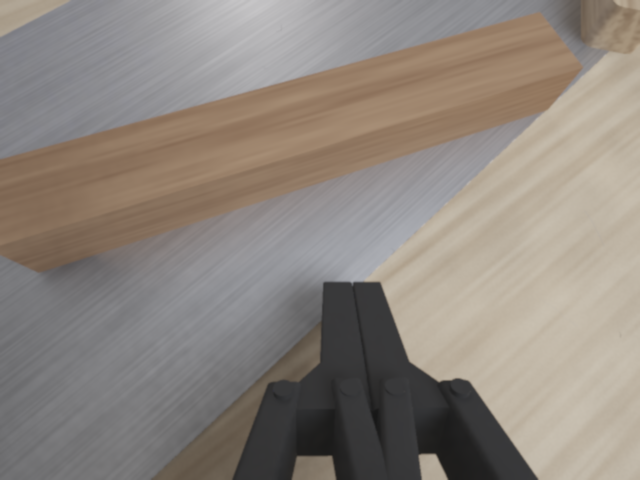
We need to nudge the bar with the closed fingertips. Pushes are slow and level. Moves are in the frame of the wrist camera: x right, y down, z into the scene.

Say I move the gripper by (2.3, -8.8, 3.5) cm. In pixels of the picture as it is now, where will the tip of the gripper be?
(398, 84)

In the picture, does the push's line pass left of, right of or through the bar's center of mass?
Right of it

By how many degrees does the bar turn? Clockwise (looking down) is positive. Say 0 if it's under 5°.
-16

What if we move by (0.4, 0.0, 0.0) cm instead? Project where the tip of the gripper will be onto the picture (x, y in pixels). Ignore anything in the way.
(363, 302)

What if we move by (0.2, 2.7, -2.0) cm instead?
(364, 407)

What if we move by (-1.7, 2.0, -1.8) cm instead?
(298, 379)
